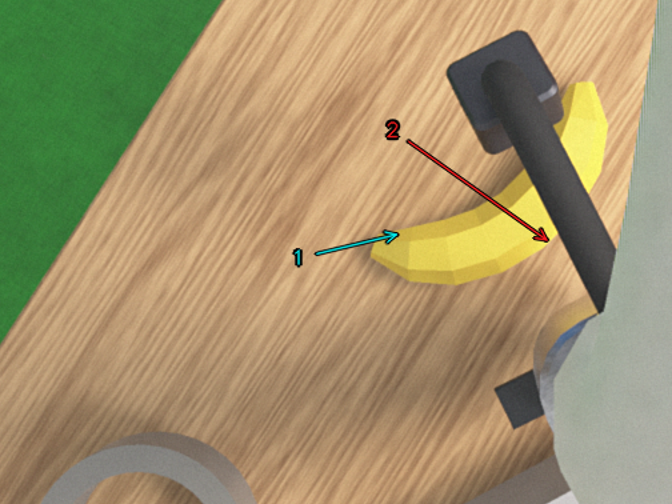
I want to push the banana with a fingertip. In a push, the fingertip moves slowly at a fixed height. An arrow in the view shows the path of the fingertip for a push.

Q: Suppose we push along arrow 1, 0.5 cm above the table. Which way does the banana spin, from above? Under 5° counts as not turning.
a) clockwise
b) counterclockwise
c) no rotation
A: c
